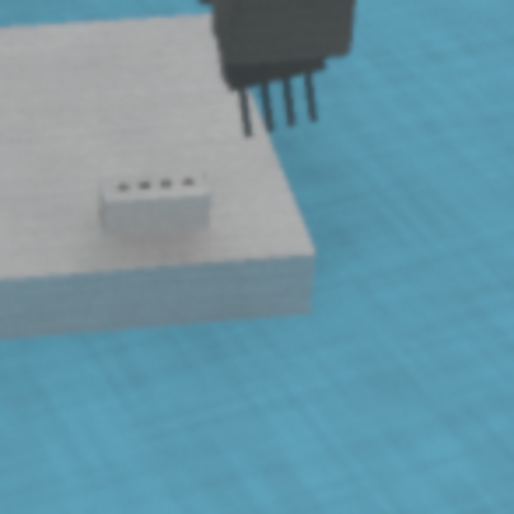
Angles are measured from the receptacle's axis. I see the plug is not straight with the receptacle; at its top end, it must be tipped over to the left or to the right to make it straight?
It must be tipped to the right.

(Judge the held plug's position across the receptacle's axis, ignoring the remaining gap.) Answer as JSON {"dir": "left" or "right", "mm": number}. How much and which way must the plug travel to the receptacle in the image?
{"dir": "left", "mm": 14}

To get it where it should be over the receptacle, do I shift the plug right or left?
left

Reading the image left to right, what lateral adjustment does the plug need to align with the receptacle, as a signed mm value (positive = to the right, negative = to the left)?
-14 mm
